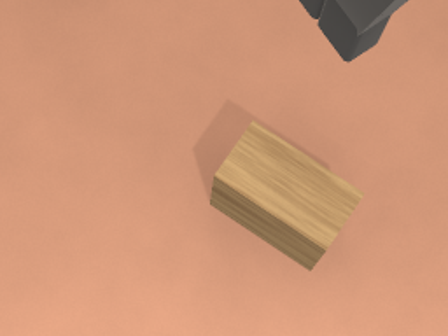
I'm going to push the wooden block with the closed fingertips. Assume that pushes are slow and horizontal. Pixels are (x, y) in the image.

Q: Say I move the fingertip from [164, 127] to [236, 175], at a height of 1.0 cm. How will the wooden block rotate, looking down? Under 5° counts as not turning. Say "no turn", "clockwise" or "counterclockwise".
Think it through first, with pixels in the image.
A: In the image, it goes mostly right.
The center of mass is at [283, 199]. Projected to the push's height, it's at [280, 204].
The push's line passes through the center of mass.
Pushing right, through the center of mass, slides it with almost no turn.
Answer: no turn
